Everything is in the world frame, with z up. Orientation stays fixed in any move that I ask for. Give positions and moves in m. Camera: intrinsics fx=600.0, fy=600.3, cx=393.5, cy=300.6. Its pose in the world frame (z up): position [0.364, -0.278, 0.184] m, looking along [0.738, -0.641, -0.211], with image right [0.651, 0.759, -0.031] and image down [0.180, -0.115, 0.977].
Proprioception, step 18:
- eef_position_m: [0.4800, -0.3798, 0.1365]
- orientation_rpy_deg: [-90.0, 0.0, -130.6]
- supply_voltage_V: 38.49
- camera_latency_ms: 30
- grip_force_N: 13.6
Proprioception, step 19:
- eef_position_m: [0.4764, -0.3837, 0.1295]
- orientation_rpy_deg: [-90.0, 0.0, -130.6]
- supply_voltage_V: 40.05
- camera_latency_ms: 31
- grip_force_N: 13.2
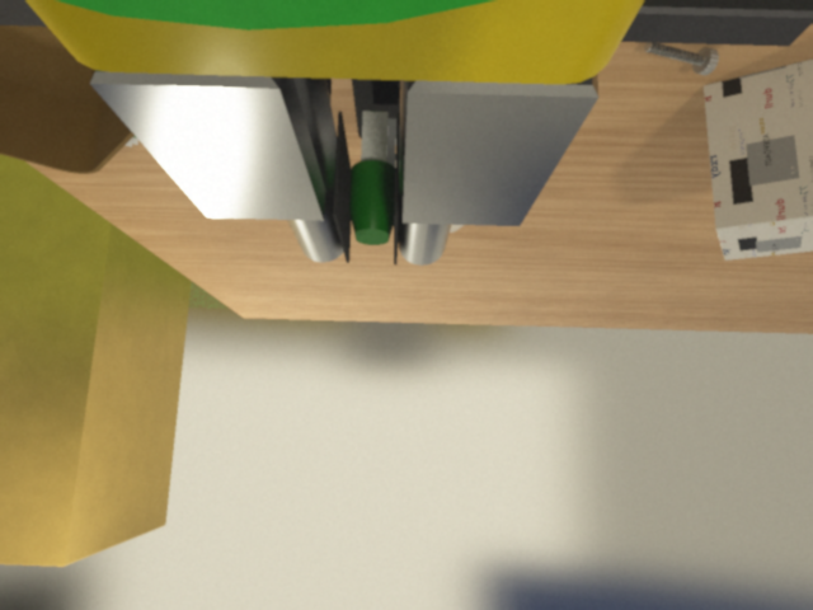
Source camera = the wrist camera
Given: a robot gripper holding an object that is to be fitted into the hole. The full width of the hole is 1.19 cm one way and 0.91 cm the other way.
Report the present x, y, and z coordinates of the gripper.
[0.4764, -0.3837, 0.1295]

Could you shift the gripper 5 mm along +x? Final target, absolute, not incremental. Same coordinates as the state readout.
[0.4814, -0.3837, 0.1295]
